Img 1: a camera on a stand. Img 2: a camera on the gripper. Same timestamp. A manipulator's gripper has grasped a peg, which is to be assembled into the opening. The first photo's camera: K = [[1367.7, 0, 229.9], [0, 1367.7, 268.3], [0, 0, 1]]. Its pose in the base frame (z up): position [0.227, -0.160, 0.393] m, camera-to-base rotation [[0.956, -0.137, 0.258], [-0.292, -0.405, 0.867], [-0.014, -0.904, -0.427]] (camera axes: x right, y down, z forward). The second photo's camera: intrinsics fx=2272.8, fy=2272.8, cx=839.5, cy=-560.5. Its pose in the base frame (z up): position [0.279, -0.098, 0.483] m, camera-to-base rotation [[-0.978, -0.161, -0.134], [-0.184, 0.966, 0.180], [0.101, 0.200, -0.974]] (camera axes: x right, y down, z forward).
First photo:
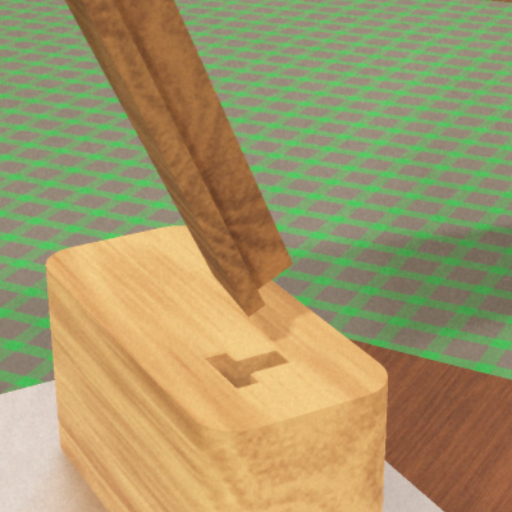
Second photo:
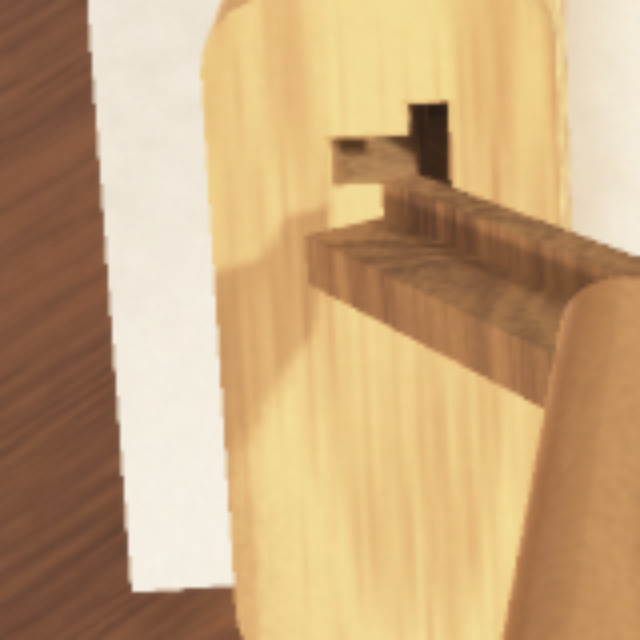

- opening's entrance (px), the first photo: [252, 361]
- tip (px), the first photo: [259, 278]
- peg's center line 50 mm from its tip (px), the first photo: [140, 37]
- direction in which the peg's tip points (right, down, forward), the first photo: [0.29, 0.55, 0.78]
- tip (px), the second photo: [361, 244]
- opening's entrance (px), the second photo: [390, 162]
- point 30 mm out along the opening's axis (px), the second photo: [354, 363]
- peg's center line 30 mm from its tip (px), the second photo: [514, 315]
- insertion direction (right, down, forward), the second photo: [-0.10, -0.20, 0.97]
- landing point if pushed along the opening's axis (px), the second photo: [376, 162]
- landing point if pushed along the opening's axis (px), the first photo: [259, 360]

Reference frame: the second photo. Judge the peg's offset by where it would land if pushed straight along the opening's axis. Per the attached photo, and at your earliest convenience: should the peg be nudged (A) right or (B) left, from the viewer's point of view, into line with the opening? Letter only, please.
A

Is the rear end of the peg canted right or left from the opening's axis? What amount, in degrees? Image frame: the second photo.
right, 23°

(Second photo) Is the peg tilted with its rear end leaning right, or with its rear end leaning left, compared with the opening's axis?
right

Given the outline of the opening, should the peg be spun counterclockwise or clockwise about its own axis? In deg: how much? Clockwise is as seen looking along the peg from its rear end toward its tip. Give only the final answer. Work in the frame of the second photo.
0°

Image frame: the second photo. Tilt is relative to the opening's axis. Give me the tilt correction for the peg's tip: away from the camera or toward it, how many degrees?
Toward the camera, 24°

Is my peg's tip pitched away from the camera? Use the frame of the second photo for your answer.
Yes.

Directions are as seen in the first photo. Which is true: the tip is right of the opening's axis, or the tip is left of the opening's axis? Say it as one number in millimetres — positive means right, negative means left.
1
